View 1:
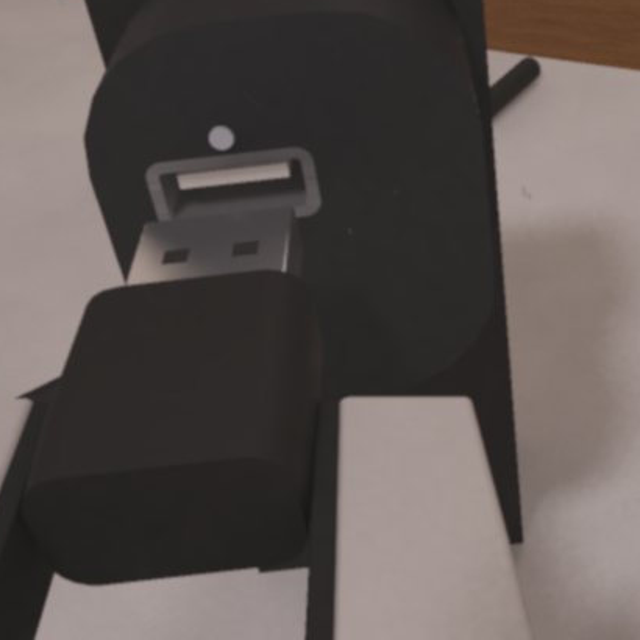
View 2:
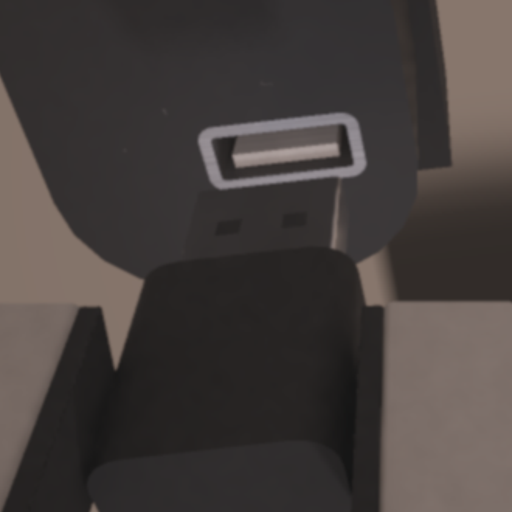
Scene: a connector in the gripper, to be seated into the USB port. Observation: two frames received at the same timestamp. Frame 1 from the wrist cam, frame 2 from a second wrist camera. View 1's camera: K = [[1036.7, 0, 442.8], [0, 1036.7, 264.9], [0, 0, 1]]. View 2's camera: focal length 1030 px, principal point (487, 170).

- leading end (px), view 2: (274, 203)
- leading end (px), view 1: (225, 236)
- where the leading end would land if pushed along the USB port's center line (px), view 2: (283, 153)
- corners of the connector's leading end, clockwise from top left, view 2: (198, 189), (340, 173), (349, 215), (211, 231)
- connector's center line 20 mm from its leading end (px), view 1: (191, 403)
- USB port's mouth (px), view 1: (234, 189)
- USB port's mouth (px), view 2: (283, 152)
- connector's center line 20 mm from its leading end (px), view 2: (245, 376)
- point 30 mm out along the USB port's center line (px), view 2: (239, 401)
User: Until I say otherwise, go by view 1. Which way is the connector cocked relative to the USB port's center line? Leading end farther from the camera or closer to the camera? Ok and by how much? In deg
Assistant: 0°
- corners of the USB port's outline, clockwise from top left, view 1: (157, 173), (300, 157), (309, 204), (171, 220)
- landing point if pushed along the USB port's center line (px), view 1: (234, 188)
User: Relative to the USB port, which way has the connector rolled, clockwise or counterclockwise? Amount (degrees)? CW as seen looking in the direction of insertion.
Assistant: 0°
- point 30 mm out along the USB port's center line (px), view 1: (187, 432)
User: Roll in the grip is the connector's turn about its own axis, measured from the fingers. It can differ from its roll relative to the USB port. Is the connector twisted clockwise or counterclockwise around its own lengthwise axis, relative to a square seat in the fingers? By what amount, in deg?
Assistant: 8° counterclockwise
